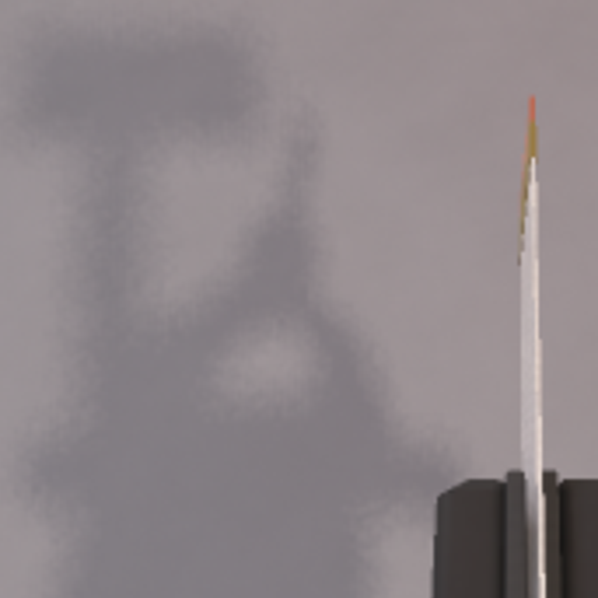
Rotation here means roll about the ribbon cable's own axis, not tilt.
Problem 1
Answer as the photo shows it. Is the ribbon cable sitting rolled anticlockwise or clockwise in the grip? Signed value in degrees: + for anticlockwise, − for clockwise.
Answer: -5
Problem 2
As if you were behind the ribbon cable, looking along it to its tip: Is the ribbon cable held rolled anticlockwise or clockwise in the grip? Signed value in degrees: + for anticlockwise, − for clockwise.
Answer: -5
